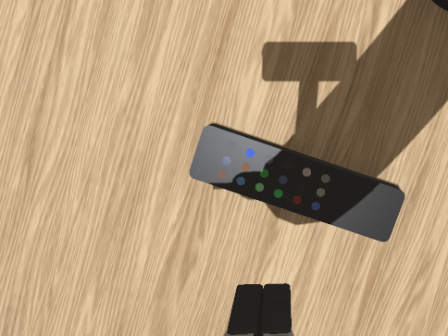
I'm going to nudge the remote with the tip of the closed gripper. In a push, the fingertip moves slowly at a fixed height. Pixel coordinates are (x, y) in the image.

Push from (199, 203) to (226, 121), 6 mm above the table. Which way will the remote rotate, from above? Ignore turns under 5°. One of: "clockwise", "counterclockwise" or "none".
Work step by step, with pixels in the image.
In the image, it goes mostly up.
The center of mass is at (296, 181).
The push's line passes left of the center of mass.
Pushing up, left of the center of mass, turns it clockwise.
Answer: clockwise
